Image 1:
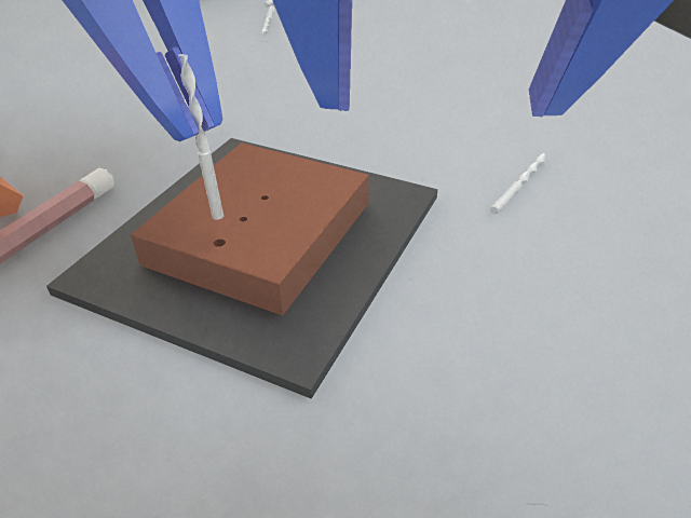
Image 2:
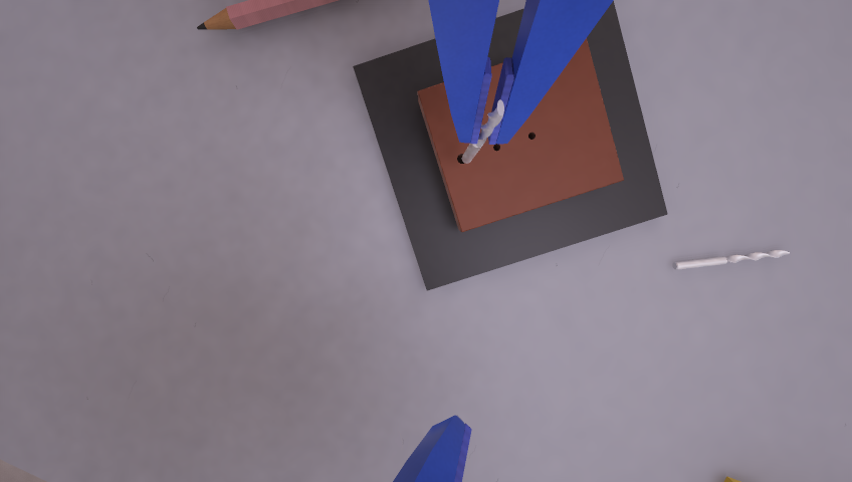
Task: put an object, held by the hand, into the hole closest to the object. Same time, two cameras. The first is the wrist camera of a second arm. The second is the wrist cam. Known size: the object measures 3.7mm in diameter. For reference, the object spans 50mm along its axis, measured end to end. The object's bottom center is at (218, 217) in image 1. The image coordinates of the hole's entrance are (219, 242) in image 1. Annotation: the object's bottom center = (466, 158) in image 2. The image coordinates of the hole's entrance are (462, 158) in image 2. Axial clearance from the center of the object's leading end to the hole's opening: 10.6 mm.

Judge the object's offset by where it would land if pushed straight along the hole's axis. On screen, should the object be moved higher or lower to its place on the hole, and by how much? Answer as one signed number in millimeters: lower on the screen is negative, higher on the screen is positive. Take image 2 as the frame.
+1.2 mm
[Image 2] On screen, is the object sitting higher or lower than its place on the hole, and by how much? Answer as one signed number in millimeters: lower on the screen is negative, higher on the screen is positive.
-1.2 mm
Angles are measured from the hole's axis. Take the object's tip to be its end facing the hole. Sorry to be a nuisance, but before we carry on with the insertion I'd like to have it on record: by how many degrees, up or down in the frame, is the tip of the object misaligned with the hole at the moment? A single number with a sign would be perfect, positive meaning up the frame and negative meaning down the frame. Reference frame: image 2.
-6°
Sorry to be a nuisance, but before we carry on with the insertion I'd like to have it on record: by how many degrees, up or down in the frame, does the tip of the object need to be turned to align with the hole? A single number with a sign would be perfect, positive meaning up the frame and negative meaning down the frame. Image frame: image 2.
+6°
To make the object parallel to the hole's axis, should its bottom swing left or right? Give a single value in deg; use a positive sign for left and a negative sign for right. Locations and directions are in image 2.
-2
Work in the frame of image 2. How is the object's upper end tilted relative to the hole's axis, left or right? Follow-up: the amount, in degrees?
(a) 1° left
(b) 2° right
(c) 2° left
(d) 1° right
b
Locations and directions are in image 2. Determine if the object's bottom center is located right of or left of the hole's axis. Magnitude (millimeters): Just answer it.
Right, 0.5 mm
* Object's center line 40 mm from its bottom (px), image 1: (190, 91)
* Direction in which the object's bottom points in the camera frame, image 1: [0.06, 0.81, 0.58]
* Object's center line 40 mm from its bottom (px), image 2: (491, 121)
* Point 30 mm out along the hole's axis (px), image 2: (472, 147)
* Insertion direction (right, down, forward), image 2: [0.00, -0.10, 0.99]
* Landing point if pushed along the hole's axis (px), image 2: (463, 161)
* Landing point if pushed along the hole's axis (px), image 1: (223, 243)
